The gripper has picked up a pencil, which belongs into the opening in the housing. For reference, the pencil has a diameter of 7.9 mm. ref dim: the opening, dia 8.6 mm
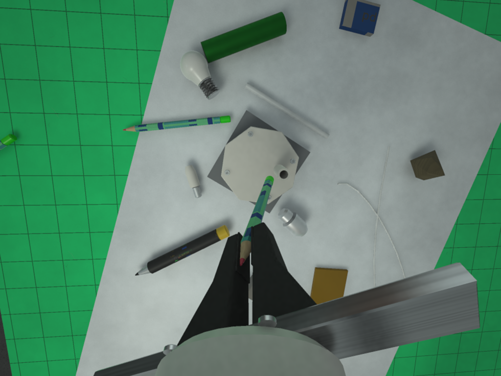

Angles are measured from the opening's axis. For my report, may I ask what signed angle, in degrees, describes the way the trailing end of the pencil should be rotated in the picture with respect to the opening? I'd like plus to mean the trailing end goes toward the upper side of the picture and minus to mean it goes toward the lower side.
+8°

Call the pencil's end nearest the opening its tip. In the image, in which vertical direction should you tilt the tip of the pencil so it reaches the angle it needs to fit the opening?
Down

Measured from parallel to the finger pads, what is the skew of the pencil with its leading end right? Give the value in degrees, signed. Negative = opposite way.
3

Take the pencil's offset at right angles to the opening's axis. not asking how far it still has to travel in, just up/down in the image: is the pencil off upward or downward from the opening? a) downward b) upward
a

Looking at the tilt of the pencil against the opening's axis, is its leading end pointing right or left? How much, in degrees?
13° right

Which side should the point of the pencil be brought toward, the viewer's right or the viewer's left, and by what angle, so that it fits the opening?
The viewer's left, 13°

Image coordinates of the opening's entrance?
(283, 174)

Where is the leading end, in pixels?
(269, 179)

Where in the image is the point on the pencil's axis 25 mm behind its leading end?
(266, 188)

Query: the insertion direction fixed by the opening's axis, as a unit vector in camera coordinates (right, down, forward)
[-0.04, -0.23, 0.97]

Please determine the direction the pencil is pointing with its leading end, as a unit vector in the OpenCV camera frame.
[0.19, -0.35, 0.92]

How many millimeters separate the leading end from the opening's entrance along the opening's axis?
Hard to tell from nearly end-on: about 6 to 30 mm. A look from the side would settle it.
